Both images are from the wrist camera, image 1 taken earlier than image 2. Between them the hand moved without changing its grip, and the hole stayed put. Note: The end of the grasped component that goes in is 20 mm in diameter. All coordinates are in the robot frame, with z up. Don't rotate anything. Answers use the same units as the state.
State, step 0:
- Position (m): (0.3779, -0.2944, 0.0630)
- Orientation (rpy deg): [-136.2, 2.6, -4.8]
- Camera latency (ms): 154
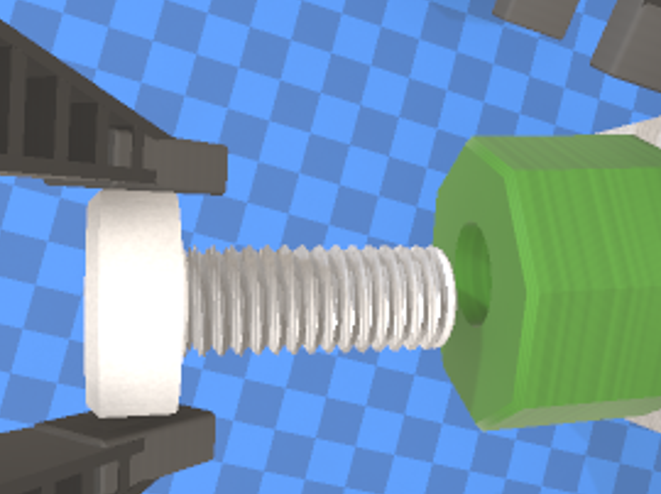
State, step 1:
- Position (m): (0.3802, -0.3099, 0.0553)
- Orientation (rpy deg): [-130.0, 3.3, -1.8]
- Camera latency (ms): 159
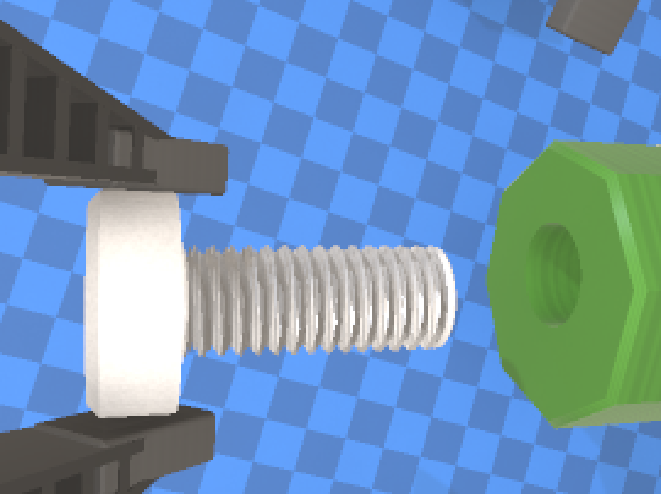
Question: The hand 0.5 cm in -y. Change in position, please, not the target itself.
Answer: (0.0000, -0.0050, 0.0000)
